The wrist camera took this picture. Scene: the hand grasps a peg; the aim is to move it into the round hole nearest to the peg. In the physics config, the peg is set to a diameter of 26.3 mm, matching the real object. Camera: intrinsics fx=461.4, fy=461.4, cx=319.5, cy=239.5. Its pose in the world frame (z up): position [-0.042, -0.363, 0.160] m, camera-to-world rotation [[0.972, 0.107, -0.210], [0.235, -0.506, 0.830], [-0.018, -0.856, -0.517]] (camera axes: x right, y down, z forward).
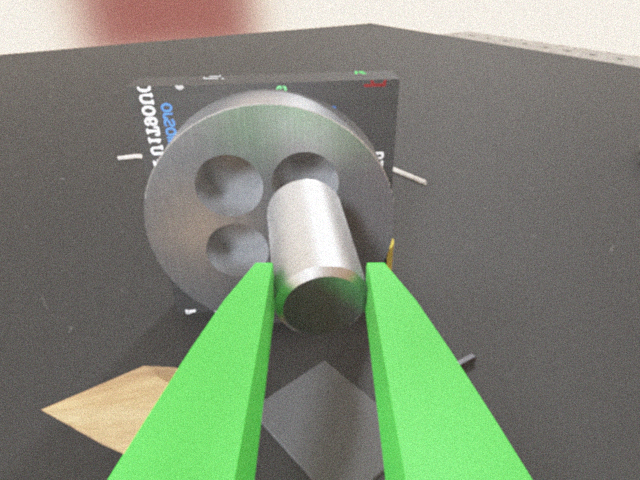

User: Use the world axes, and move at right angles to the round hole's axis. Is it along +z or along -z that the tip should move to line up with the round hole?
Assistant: -z

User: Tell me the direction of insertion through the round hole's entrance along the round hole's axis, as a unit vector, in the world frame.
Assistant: [-0.29, 0.96, 0.00]

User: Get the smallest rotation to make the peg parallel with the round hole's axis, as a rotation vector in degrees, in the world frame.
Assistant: [-6, -2, -5]

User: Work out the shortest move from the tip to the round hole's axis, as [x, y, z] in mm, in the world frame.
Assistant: [1.0, 0.3, -1.4]

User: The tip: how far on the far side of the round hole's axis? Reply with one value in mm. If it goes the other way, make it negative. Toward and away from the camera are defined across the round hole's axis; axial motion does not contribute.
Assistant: -1.5

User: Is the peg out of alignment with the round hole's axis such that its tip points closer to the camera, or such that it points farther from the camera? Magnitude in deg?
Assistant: Closer, 6°

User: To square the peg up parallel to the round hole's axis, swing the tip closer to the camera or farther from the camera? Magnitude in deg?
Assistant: Farther, 6°
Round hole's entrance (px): [305, 183]
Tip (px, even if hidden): [303, 209]
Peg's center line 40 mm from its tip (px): [318, 284]
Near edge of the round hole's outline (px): [303, 151]
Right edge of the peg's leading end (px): [334, 206]
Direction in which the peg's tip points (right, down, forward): [-0.14, -0.60, 0.79]
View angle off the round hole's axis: 24°
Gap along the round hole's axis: 25.1 mm
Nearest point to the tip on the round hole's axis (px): [306, 212]
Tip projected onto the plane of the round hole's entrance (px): [302, 180]
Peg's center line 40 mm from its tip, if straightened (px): [307, 273]
